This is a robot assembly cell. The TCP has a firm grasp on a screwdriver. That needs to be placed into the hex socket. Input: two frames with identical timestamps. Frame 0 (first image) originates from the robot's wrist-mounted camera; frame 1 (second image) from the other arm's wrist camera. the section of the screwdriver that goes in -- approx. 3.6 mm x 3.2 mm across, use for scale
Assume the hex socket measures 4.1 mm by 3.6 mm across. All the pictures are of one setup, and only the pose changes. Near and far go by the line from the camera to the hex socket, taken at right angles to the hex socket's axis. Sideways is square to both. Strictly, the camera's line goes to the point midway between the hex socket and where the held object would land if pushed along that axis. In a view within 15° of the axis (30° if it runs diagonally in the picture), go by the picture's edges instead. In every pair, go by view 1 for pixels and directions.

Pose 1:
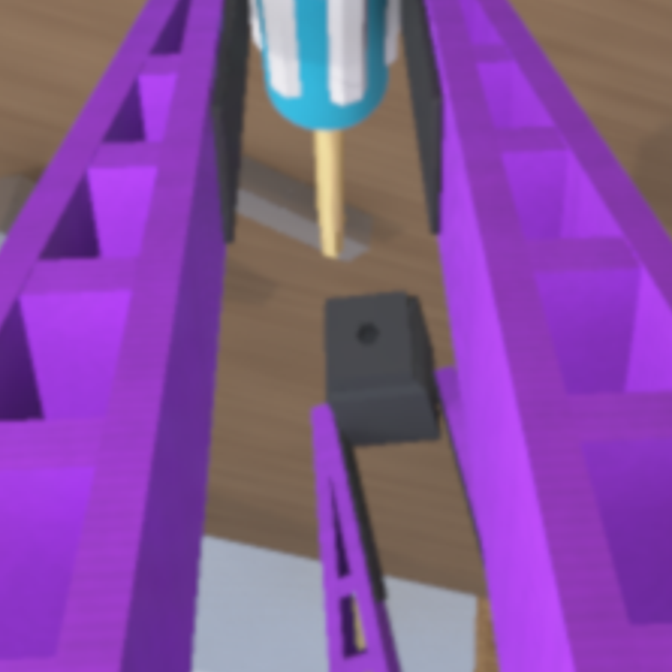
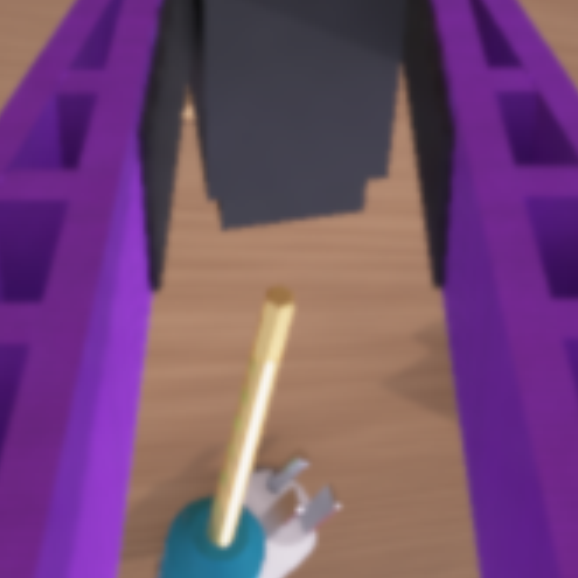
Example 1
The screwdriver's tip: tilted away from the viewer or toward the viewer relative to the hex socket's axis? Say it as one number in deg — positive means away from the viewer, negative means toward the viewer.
6.0
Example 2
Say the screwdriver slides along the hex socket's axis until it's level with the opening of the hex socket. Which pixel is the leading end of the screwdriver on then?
(359, 313)

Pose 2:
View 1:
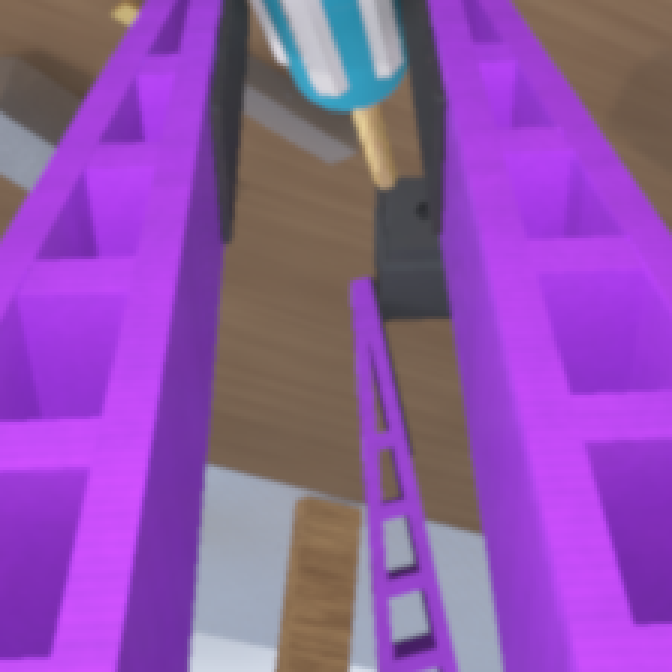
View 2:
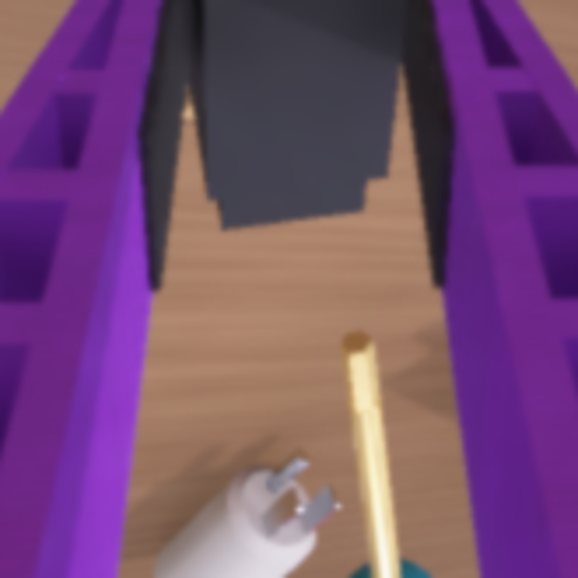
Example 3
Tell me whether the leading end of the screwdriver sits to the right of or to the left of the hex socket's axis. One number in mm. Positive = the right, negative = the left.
-7
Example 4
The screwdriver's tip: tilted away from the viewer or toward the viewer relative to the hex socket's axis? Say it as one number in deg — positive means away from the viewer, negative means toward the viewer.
9.4
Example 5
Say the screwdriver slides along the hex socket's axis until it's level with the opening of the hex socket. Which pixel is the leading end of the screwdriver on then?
(381, 239)

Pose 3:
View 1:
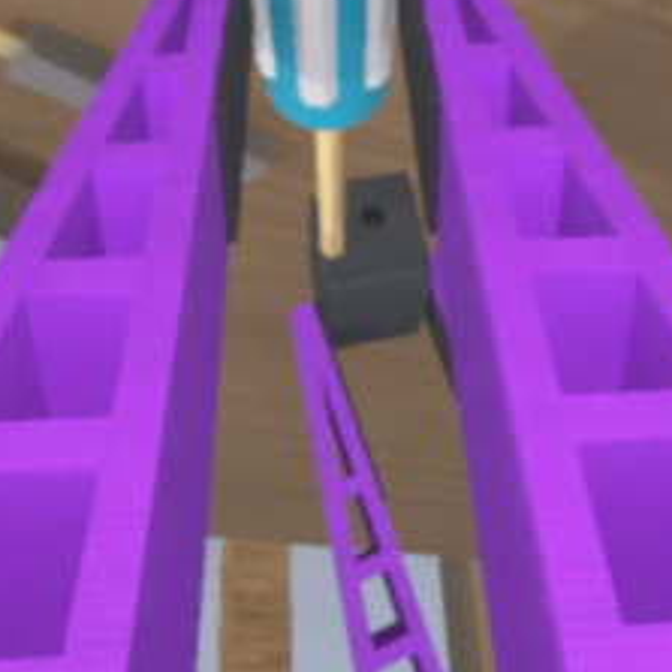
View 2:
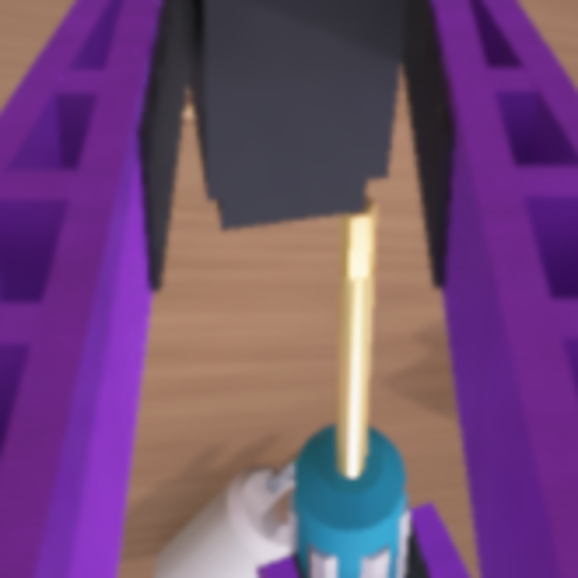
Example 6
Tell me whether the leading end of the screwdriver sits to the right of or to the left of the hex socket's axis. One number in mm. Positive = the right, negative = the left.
-6
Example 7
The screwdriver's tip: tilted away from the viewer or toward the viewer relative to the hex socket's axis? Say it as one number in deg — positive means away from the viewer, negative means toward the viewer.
1.5
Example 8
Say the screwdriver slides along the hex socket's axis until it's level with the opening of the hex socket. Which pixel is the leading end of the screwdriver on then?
(332, 251)

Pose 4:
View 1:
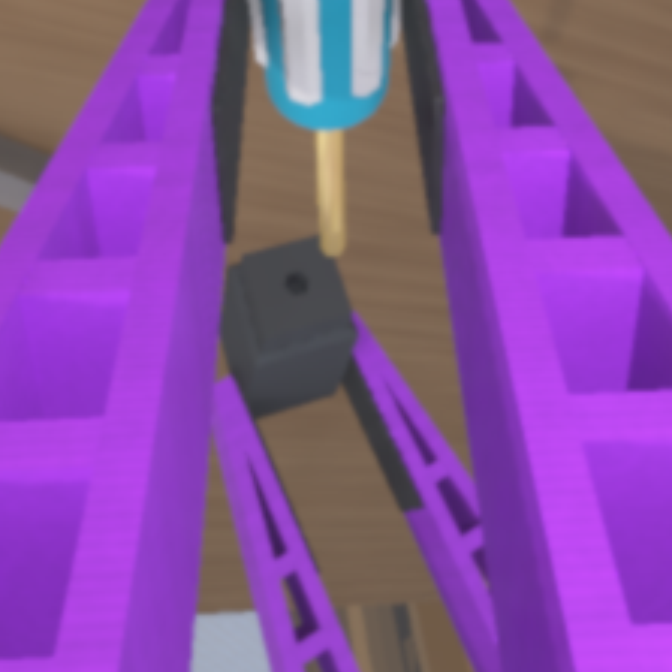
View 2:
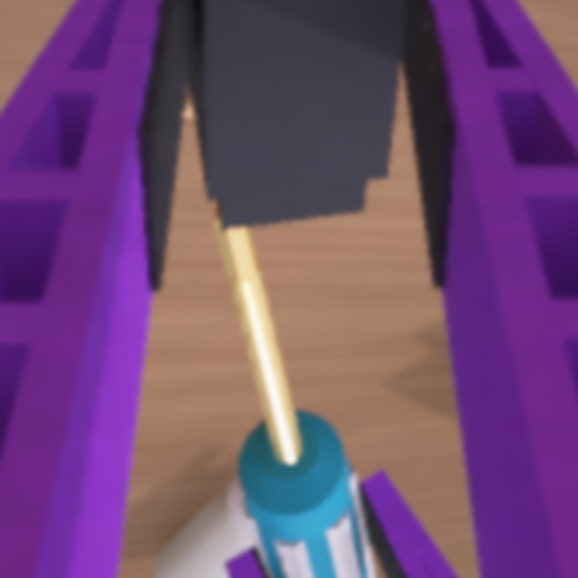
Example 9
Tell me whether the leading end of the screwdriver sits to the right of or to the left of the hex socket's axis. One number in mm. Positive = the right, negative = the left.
4
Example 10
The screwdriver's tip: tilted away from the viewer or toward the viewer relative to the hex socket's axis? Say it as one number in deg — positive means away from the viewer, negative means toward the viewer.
5.7
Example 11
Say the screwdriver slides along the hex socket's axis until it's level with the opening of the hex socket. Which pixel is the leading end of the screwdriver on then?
(326, 267)
